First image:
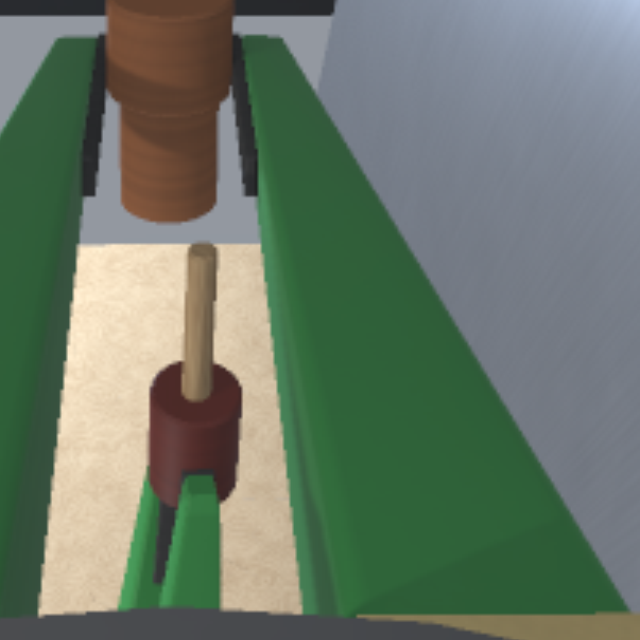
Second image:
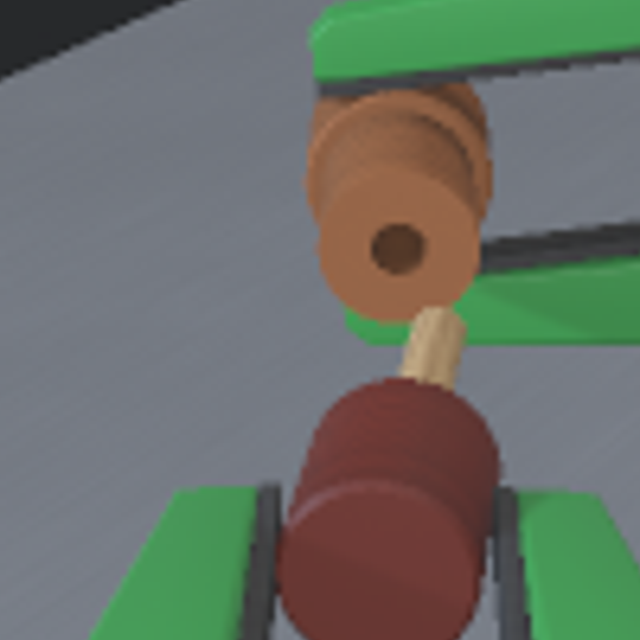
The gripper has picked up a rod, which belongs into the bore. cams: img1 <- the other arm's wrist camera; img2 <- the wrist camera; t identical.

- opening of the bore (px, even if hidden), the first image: [168, 197]
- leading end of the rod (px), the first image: [202, 249]
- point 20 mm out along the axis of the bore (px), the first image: [167, 323]
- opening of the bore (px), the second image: [398, 249]
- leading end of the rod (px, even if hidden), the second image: [439, 329]
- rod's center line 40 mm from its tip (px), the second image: [380, 562]
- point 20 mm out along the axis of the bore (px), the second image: [398, 346]
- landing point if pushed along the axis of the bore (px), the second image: [438, 299]
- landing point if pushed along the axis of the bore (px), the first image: [203, 208]
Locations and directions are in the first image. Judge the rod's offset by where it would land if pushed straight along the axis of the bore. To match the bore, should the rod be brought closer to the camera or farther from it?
Farther
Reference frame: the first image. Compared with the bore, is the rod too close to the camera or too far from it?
Too close
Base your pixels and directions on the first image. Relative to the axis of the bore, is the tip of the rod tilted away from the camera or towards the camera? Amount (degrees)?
towards, 6.0°
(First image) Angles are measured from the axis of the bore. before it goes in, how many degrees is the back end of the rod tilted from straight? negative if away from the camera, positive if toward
-6.0°
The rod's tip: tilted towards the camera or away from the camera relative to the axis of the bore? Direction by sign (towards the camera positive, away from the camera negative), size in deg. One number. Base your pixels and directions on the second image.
-0.6
